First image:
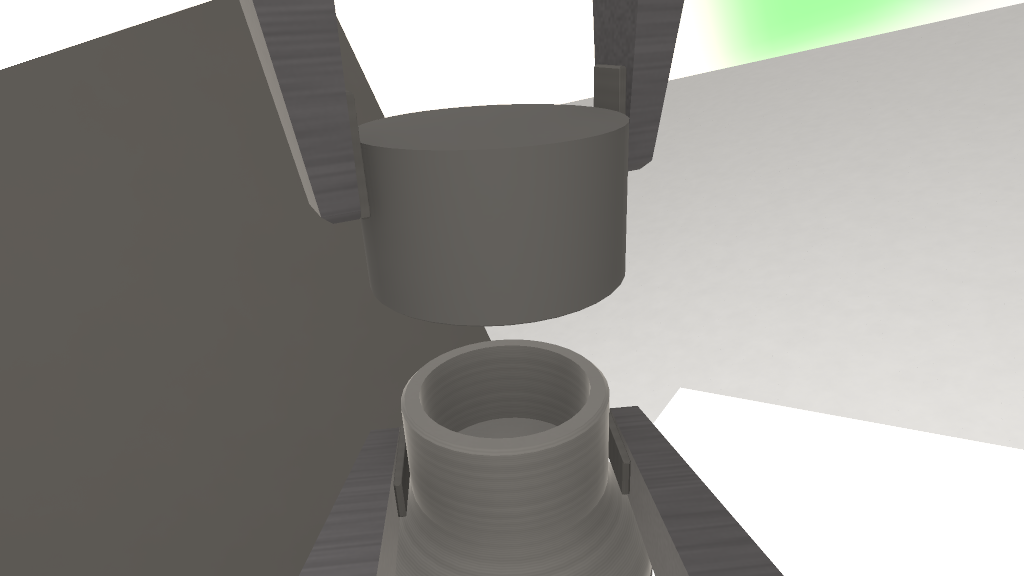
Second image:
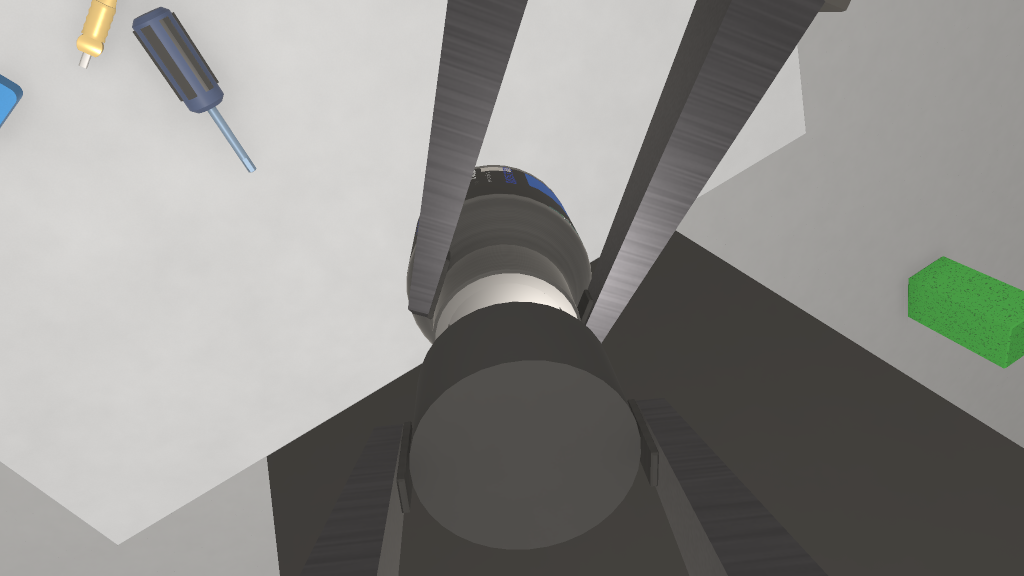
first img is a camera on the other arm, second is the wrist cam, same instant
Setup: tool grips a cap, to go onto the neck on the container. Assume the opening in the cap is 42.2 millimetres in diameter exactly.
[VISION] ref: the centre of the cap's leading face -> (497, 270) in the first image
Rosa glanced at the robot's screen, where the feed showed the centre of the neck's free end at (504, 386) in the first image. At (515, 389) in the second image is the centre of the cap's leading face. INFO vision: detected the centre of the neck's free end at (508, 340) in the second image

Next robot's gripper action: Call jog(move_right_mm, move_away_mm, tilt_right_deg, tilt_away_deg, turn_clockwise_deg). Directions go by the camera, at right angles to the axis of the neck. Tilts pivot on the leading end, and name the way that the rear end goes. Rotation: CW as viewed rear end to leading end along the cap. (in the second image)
jog(0.0, 0.0, 0, 0, 0)
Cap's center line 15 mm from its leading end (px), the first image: (493, 189)
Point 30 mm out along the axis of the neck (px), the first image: (496, 241)
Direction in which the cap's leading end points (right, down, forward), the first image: [0.05, 0.92, 0.39]
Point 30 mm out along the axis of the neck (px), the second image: (517, 403)
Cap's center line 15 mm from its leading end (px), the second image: (521, 427)
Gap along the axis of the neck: 24 mm
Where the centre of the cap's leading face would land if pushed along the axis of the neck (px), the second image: (508, 340)
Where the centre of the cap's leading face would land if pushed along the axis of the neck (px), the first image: (504, 386)
